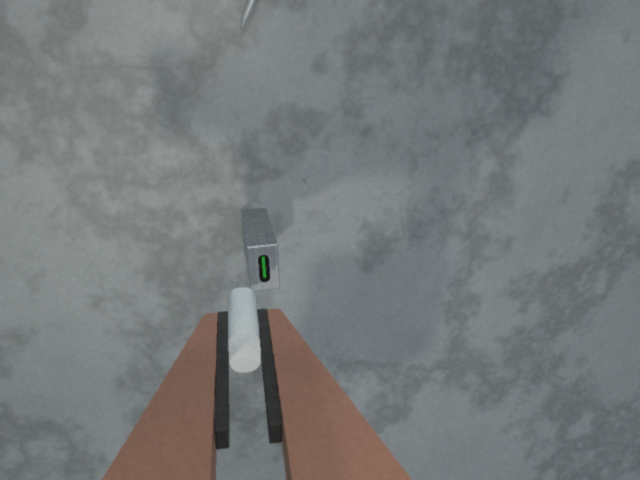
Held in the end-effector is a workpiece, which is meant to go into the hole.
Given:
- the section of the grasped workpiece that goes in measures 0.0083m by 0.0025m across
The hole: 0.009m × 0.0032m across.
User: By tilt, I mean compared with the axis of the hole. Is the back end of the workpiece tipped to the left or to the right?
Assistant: left
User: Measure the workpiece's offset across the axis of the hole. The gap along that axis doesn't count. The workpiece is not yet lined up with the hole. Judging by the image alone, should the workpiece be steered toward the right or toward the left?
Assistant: Toward the right
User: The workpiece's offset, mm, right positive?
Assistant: -7.3 mm
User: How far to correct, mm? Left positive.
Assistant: -7.3 mm
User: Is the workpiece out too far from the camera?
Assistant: Yes
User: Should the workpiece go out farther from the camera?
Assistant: No
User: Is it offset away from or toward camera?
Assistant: Away
